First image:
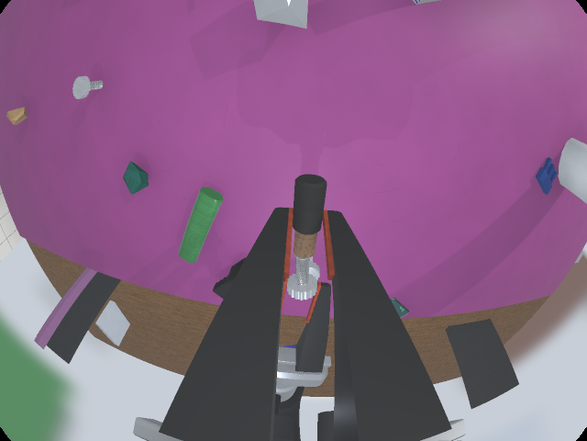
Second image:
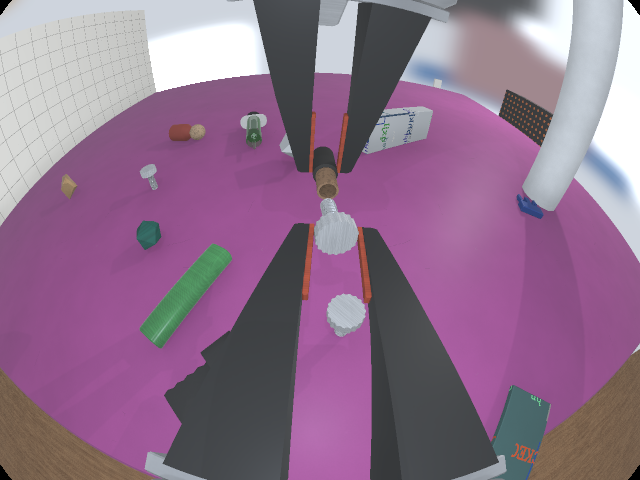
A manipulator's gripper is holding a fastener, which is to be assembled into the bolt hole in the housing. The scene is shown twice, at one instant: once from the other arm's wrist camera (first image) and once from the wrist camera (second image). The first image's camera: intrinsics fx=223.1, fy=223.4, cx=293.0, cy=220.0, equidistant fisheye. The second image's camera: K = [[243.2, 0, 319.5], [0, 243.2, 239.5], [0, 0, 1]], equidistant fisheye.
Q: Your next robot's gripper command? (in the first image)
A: Tilt the fastener's tail end 4 degrees left and 5 degrees farther from the camera, pivoting on its tip. Shift the fastener 1 mm right and 4 mm closer to the camera. Then slide it straight in.
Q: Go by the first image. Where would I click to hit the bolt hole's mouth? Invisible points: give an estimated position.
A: [304, 251]
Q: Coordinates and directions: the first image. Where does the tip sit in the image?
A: [302, 255]
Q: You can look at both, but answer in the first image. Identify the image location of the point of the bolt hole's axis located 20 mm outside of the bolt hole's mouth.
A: [301, 276]
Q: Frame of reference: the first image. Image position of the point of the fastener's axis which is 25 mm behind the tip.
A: [302, 287]
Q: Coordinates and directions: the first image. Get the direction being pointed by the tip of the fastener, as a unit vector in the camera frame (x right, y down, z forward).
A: [-0.01, -0.90, -0.44]
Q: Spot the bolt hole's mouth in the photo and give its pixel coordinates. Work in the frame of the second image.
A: [327, 191]
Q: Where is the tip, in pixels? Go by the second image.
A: [327, 204]
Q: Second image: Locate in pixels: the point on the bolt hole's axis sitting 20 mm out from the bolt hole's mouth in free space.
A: [331, 216]
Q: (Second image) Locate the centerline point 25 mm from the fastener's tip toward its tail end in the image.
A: [336, 236]
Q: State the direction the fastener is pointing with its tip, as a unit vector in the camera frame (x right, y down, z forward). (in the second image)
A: [-0.13, -0.66, 0.74]
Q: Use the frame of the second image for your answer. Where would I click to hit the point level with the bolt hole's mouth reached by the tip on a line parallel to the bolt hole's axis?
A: [326, 197]
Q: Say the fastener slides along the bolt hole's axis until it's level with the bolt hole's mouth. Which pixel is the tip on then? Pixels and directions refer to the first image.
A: [303, 246]
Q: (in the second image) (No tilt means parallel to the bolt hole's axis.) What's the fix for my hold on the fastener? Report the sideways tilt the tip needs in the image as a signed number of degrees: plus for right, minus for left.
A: 5°
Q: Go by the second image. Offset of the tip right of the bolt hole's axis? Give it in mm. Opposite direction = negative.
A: -1
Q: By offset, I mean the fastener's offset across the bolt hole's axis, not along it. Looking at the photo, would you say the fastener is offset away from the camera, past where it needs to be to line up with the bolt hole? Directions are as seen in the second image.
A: Yes
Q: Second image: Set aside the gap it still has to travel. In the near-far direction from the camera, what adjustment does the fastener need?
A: Move it nearer the camera.
